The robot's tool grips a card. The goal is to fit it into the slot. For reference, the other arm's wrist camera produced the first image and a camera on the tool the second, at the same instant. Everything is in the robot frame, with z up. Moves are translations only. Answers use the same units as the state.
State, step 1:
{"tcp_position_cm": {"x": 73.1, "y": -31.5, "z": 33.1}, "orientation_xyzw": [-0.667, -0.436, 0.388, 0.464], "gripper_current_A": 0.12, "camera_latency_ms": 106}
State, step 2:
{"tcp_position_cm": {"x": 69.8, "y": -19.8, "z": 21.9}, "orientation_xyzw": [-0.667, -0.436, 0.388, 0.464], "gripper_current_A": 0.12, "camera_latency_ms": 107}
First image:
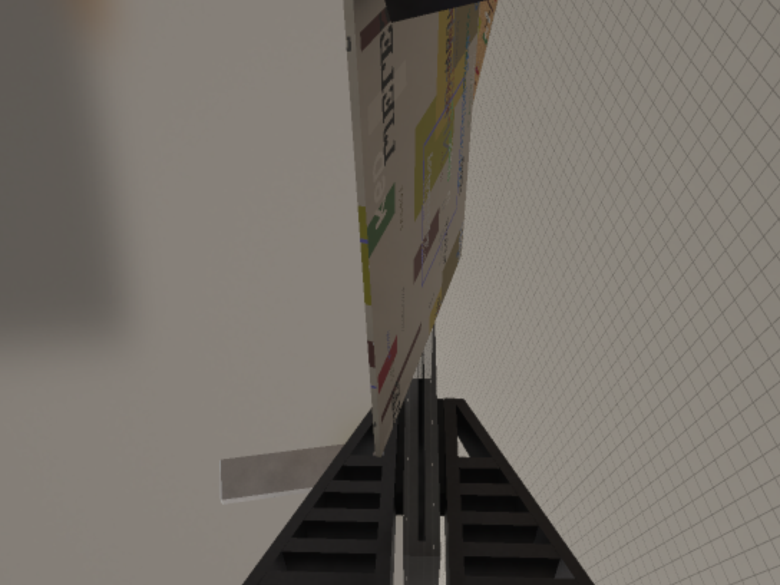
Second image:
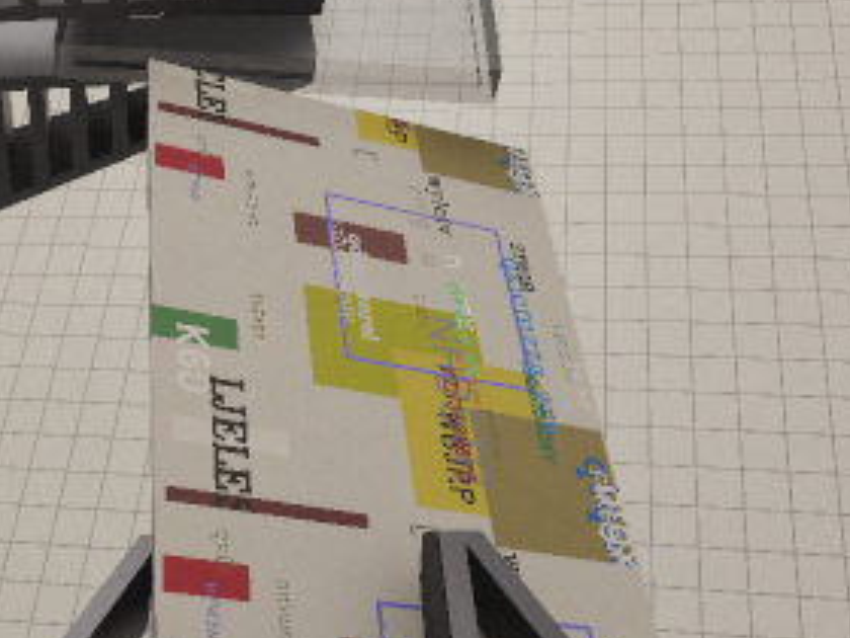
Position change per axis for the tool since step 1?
{"x": -3.3, "y": 11.7, "z": -11.2}
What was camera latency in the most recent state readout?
107 ms
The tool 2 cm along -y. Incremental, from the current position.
{"x": 0.0, "y": -2.0, "z": 0.0}
